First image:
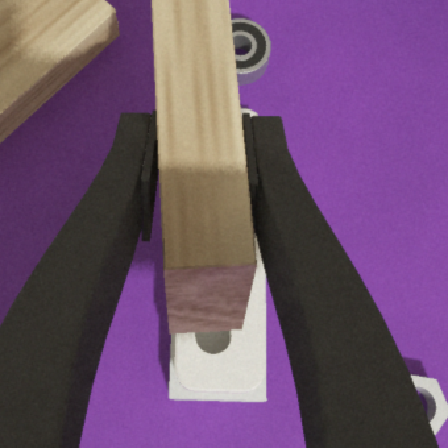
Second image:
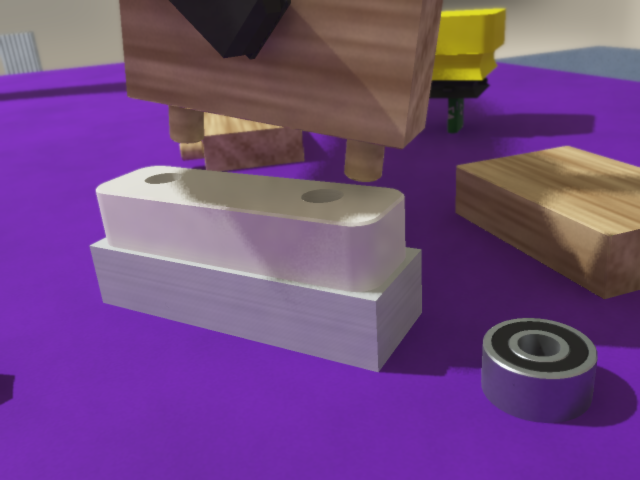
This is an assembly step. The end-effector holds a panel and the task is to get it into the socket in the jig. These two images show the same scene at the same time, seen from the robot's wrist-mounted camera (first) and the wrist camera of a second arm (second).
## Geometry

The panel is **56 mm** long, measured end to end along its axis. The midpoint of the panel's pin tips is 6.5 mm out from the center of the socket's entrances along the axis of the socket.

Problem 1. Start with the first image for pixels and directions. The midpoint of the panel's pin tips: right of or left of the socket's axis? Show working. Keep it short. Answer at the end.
Bottom at (196, 214), socket at (214, 246)
Gap along the axis ≈ 6.5 mm
Pushed straight in, it lands at (196, 220)
Its miss has a component of 18.6 px left
Scale that way ≈ 3.64 px/mm
Offset = 18.6 / 3.64 = 5.1 mm
Final answer: left
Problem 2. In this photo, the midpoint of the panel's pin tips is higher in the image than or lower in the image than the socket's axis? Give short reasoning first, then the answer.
Bottom at (196, 214), socket at (214, 246)
Gap along the axis ≈ 6.5 mm
Pushed straight in, it lands at (196, 220)
Its miss has a component of 25.6 px up in the image
Scale that way ≈ 3.57 px/mm
Offset = 25.6 / 3.57 = 7.2 mm
Final answer: higher
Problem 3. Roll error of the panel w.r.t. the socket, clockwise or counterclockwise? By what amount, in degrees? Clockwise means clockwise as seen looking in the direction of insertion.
counterclockwise, 5°
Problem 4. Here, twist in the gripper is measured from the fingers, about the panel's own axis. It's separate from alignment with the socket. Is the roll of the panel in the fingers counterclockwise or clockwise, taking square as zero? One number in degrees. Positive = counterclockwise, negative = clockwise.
5
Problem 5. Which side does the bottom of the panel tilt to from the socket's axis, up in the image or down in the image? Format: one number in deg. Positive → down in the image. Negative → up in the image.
9
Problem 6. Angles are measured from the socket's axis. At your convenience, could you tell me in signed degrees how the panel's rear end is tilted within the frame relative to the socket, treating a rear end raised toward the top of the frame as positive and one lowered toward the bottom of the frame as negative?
+9°
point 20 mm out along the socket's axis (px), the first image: (216, 229)
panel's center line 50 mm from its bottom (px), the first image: (197, 121)
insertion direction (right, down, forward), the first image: [0.00, 0.35, 0.94]
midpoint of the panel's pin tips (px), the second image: (270, 156)
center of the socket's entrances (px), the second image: (236, 186)
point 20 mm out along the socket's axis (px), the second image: (226, 103)
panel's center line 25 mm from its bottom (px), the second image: (272, 49)
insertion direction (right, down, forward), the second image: [0.07, 0.92, 0.39]
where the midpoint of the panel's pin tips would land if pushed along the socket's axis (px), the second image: (272, 182)
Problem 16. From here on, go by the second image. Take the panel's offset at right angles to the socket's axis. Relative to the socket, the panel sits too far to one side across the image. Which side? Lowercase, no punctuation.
right
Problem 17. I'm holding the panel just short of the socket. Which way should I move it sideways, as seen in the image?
Left.
